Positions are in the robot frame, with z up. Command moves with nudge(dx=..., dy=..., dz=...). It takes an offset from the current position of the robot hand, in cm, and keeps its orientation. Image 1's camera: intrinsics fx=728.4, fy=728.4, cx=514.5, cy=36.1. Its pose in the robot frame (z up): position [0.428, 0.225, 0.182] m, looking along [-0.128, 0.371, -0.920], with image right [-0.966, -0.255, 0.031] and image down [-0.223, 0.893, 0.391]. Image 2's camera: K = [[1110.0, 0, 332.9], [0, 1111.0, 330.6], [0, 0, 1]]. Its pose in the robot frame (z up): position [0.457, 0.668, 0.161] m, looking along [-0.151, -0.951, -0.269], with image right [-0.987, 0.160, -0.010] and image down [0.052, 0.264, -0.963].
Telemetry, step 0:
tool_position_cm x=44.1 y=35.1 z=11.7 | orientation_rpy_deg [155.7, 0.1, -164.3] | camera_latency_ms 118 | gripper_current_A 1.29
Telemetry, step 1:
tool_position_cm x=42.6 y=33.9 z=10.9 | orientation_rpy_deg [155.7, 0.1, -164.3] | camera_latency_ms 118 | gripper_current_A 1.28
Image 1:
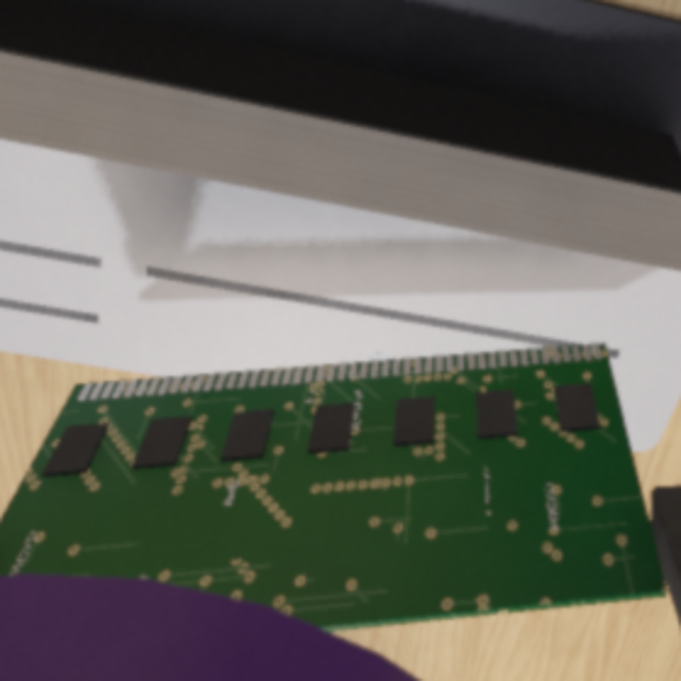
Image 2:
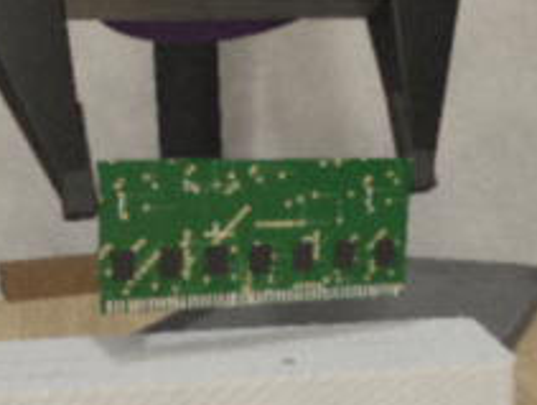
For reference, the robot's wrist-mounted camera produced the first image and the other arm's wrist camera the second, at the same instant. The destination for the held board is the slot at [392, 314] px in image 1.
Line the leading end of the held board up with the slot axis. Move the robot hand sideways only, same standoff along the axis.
nudge(dx=-0.7, dy=0.0, dz=0.0)
